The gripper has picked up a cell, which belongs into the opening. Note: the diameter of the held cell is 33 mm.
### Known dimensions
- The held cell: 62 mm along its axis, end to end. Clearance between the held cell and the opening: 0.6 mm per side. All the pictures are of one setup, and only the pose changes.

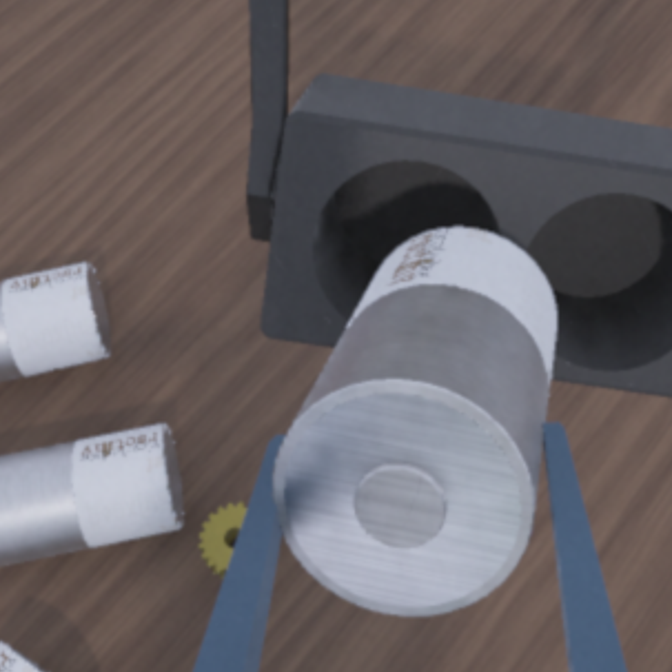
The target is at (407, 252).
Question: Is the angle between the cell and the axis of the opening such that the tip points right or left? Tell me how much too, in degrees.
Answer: 7° right
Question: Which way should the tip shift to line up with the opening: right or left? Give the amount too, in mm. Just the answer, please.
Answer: 10.1 mm left
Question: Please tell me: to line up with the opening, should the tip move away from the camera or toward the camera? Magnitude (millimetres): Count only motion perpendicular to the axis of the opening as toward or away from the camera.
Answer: 7.9 mm toward

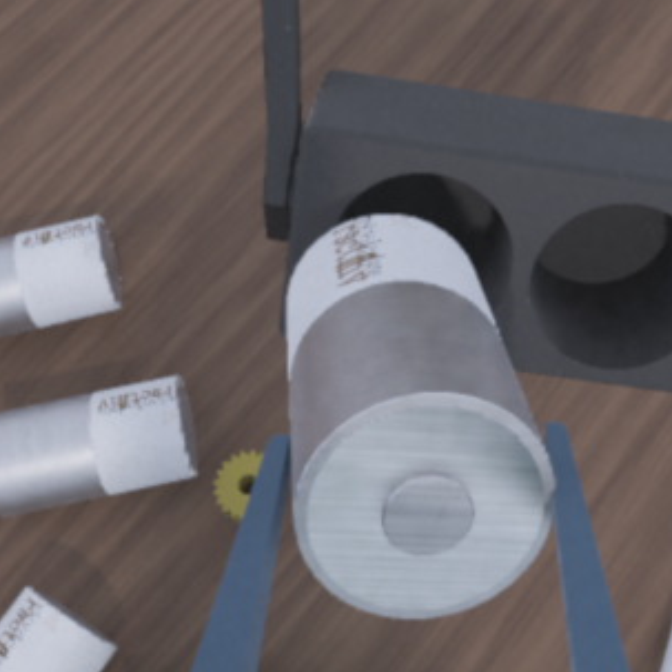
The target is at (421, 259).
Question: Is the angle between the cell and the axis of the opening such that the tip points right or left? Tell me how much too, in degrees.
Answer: 8° left
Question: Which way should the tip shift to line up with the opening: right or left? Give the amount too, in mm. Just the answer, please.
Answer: 5.9 mm right
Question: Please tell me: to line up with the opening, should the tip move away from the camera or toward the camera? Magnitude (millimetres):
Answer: 1.7 mm toward

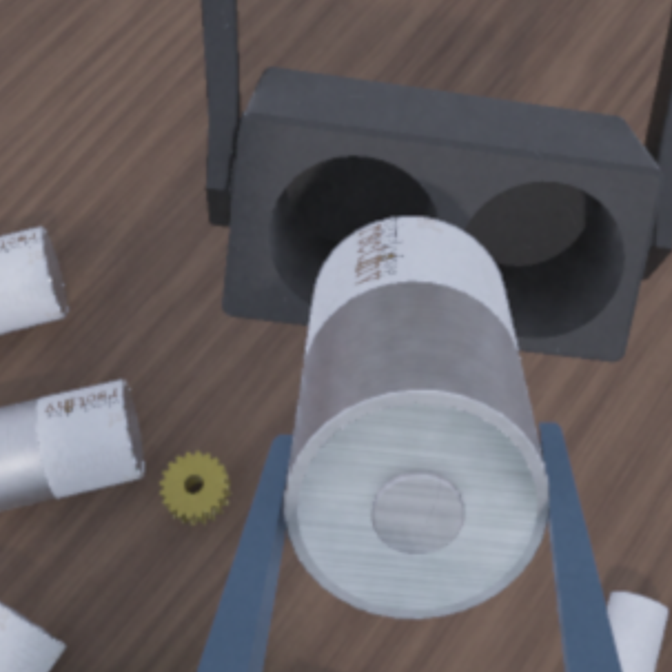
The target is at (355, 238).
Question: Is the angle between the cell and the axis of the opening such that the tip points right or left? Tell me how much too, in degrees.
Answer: 0°
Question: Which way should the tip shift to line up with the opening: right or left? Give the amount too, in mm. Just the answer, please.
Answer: 10.2 mm left

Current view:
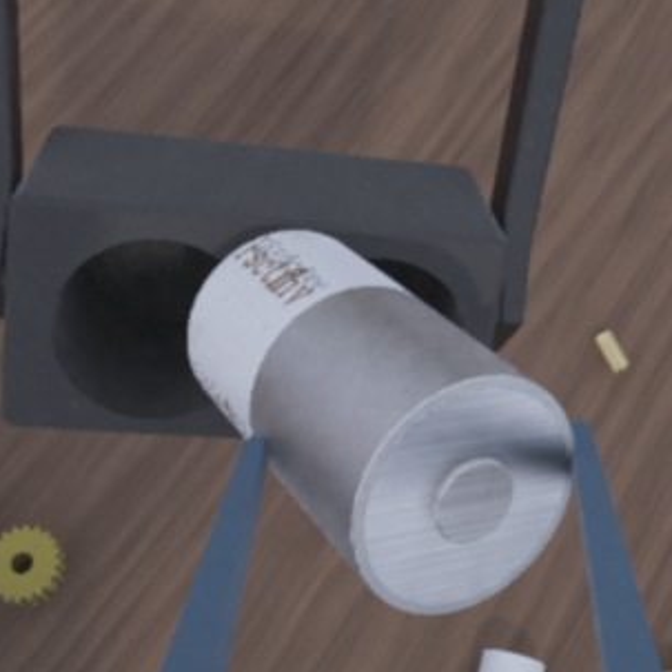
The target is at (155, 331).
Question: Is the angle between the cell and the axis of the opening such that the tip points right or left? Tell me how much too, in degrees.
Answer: 21° left
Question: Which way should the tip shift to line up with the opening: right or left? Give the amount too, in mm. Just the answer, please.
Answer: 21.0 mm left
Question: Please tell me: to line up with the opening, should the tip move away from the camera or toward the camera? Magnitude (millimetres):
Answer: 5.5 mm away

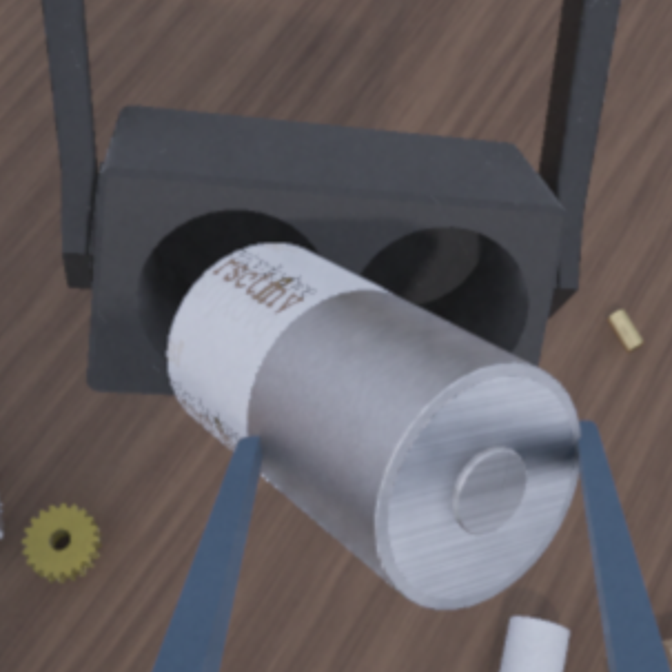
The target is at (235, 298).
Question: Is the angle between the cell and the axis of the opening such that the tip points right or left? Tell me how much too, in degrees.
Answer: 26° left
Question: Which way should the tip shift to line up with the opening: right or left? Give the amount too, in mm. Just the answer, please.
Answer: 4.1 mm left
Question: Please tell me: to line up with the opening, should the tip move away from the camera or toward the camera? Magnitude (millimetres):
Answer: 0.3 mm away

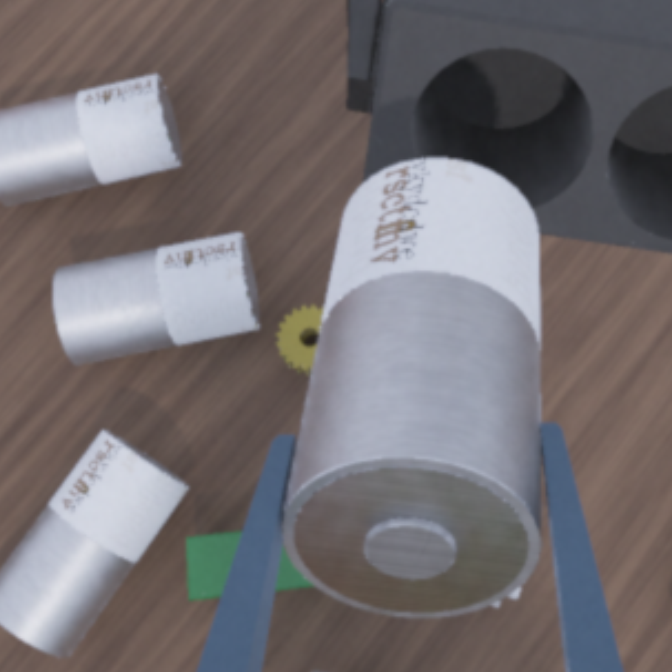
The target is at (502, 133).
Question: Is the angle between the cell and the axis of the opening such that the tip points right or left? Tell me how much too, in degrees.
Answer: 2° right
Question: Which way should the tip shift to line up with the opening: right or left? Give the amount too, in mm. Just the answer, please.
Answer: 10.7 mm right
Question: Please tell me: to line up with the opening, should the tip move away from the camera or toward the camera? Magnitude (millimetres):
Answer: 5.3 mm toward

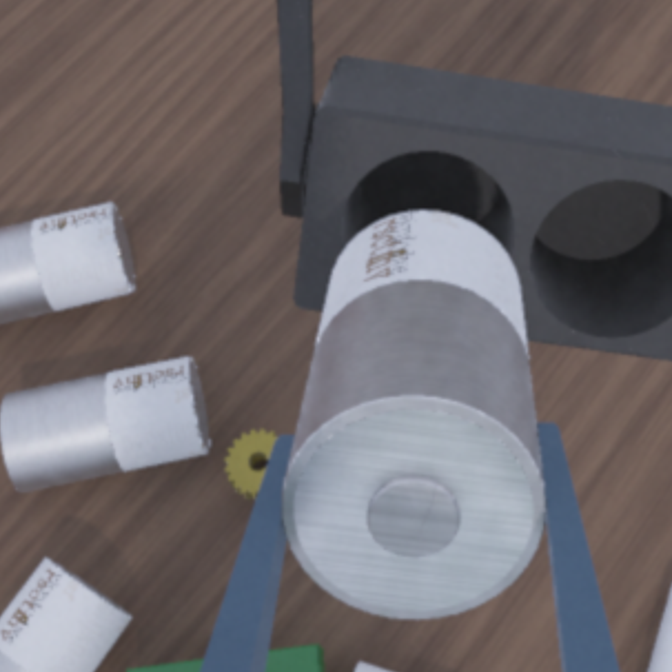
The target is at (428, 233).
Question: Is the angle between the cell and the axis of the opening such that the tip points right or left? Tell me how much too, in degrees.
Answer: 0°
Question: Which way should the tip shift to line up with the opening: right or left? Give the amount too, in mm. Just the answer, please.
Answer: 0.0 mm
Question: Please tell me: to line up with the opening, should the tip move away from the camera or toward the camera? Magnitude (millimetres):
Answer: 0.0 mm

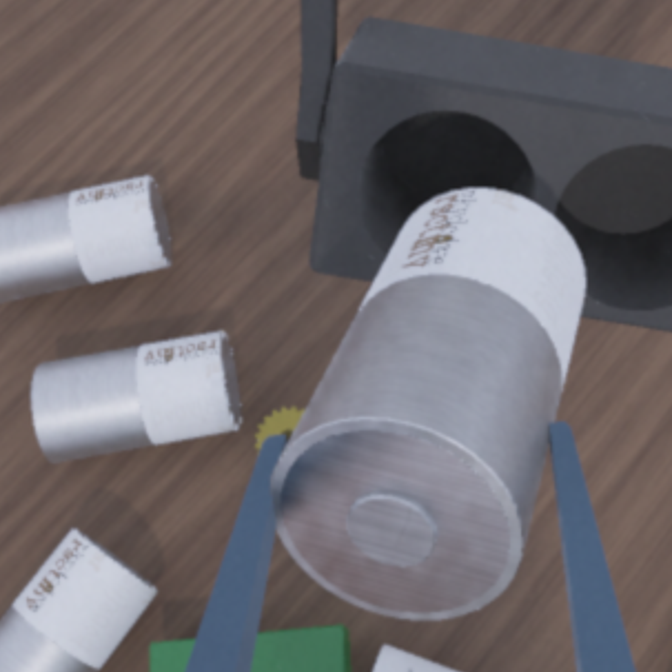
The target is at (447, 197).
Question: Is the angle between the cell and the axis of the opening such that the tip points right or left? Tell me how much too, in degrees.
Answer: 9° right
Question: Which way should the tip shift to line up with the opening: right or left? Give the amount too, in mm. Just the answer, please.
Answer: 8.9 mm left
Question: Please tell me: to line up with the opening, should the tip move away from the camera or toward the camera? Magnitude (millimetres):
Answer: 3.0 mm toward
